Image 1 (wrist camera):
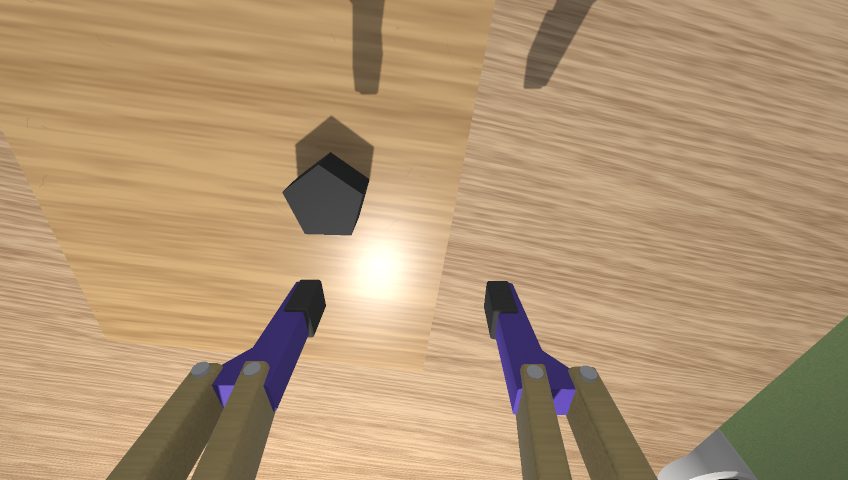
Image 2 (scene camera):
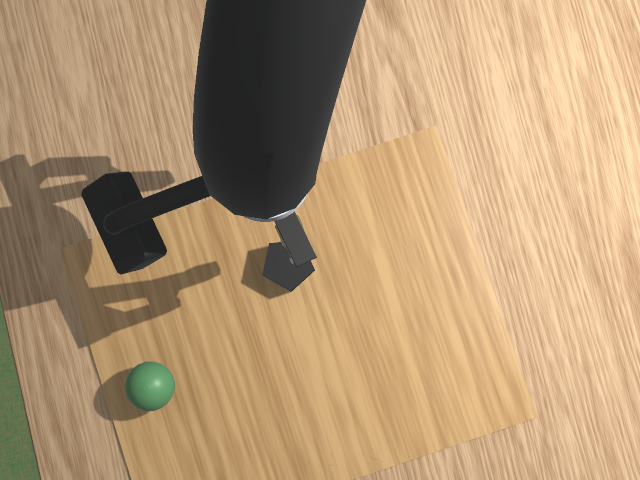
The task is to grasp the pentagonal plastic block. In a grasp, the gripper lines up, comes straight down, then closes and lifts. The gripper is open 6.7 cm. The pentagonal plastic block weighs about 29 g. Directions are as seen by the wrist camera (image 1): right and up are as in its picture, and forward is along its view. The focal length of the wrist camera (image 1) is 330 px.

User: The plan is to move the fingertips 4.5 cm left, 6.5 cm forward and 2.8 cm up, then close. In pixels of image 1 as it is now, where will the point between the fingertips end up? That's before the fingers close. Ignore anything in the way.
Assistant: [337, 230]

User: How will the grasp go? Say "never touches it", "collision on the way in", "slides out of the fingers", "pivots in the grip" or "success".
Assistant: success

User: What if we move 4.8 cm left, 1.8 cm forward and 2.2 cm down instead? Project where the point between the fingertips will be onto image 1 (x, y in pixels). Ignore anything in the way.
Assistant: [304, 335]

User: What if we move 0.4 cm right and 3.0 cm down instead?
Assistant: [414, 366]

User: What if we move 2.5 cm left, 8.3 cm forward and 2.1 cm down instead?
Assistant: [373, 304]

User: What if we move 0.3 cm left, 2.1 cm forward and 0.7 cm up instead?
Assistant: [400, 271]

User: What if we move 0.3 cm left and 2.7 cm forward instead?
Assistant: [401, 285]

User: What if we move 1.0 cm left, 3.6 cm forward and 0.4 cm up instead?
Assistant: [389, 275]

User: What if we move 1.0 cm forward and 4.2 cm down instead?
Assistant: [405, 385]
